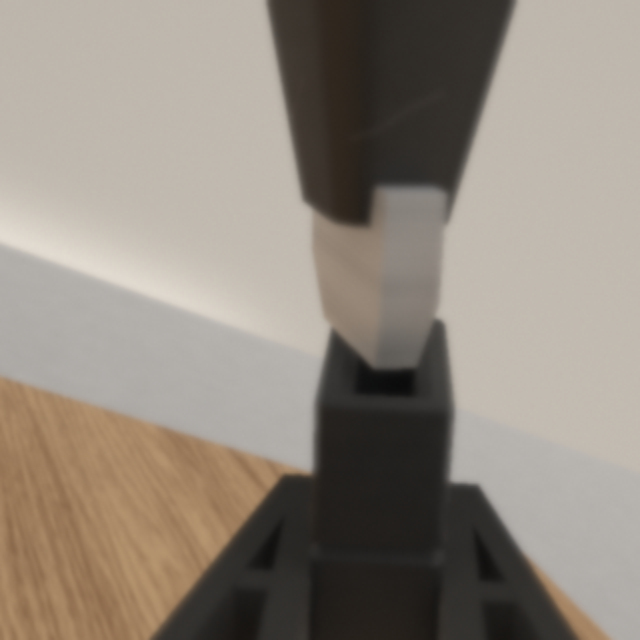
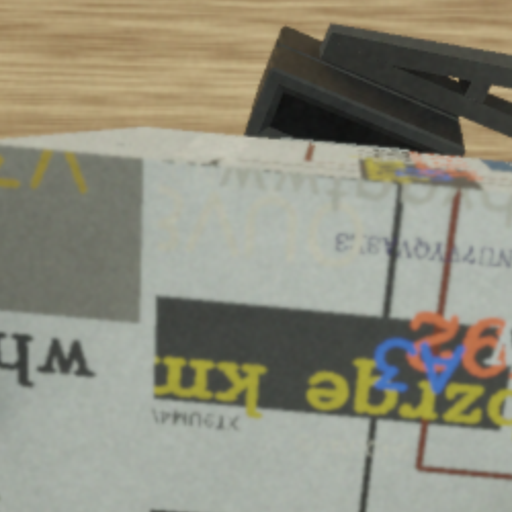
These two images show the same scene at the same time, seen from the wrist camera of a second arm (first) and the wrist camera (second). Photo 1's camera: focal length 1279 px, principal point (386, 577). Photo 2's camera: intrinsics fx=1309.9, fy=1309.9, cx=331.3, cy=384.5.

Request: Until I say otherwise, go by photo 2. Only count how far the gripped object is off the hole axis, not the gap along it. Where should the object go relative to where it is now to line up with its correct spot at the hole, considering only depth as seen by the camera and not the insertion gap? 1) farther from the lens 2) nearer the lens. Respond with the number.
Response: 2

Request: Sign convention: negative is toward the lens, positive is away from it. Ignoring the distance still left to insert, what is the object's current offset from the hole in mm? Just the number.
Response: 1

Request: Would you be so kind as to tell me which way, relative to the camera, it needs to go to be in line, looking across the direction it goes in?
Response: Toward the camera

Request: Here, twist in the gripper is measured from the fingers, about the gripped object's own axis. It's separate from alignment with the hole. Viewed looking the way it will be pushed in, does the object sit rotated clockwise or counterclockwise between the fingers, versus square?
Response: clockwise

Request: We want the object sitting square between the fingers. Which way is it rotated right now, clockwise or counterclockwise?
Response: Right now it's rotated clockwise, by 3°.

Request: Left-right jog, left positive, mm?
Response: -1 mm

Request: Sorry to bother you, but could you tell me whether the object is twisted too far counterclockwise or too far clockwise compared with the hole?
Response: Counterclockwise

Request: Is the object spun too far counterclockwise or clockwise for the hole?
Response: Counterclockwise

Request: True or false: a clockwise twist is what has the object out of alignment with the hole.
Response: False
